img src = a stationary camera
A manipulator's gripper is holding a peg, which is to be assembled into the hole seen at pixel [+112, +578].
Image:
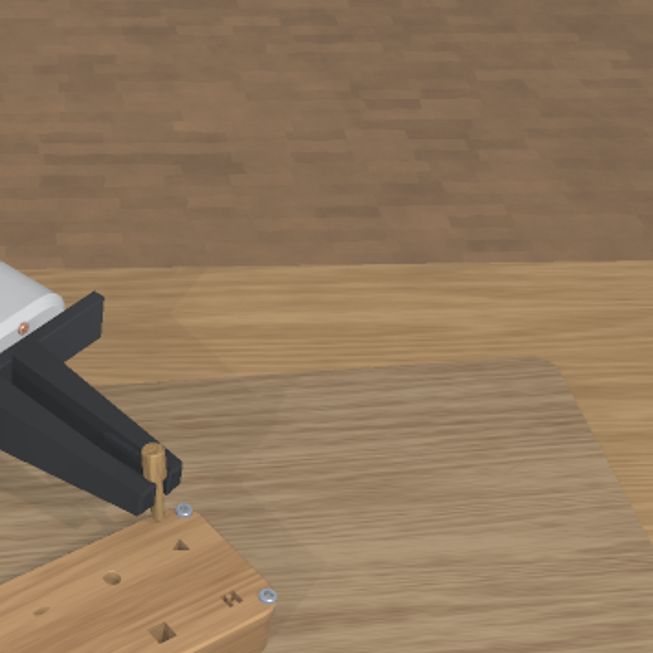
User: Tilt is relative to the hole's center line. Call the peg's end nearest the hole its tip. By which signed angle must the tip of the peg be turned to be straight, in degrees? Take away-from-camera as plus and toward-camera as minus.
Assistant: +5°

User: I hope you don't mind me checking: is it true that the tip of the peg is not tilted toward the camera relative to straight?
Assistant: No

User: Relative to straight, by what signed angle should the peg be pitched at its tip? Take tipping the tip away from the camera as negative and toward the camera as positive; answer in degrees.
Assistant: -5°

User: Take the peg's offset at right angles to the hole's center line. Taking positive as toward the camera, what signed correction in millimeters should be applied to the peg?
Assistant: +28 mm

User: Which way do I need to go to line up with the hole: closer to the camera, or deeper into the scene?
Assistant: Closer to the camera.

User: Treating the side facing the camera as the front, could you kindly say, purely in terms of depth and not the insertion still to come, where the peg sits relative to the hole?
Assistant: Behind it

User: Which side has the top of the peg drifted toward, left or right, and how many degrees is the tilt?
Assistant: Left, 9°

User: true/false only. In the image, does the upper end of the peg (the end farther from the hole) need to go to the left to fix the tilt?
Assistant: false

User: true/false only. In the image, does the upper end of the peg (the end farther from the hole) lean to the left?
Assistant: true

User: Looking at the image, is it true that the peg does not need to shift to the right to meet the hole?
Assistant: Yes

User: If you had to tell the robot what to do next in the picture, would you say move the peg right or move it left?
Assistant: I'd say move it left.

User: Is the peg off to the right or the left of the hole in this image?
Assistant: The right
